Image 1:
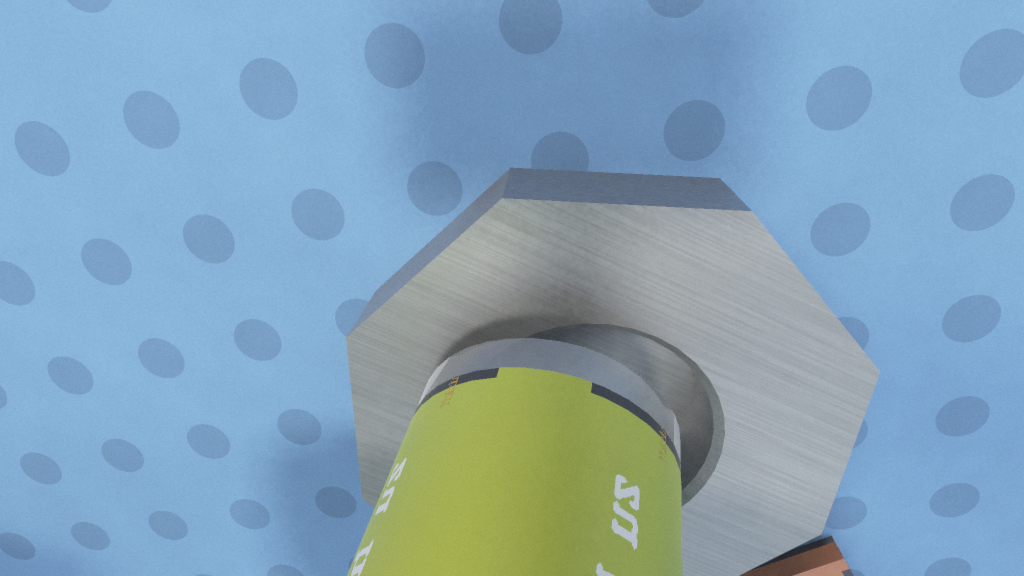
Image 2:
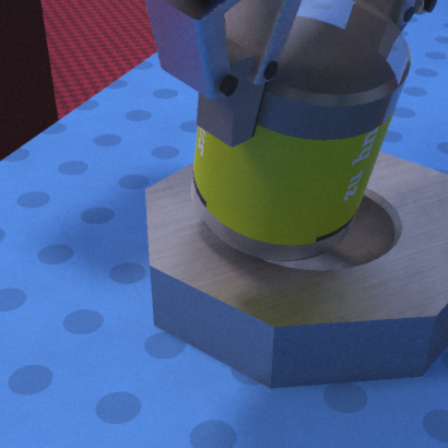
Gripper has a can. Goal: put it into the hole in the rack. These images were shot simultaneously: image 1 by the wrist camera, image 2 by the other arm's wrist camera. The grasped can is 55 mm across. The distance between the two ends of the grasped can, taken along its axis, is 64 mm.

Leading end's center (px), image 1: x=548, y=423
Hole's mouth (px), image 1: x=588, y=439
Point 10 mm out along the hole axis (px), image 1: x=591, y=469
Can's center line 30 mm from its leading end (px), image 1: x=521, y=558
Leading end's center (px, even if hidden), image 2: x=272, y=201
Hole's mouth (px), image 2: x=311, y=218
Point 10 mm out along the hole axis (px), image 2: x=313, y=192
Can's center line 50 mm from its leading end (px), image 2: x=302, y=75
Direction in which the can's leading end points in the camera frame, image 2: [-0.15, 0.57, 0.81]
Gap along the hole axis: 7.4 mm
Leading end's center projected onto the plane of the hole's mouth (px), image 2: x=271, y=220
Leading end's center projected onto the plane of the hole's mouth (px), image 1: x=548, y=403
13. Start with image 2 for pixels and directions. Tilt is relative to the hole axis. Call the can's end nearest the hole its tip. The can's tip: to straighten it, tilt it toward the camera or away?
Toward, by 14°.
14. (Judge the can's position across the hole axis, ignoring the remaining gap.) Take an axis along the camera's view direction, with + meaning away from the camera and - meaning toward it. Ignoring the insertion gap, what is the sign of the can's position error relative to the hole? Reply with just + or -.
-
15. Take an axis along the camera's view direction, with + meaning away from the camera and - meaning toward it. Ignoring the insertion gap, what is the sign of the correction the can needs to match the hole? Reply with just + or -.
+
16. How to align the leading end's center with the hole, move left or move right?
Right
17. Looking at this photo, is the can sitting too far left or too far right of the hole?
It's sitting too far left.
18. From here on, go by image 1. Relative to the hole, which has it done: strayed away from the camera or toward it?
toward
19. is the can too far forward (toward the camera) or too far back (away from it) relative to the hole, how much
too far forward, 10.5 mm
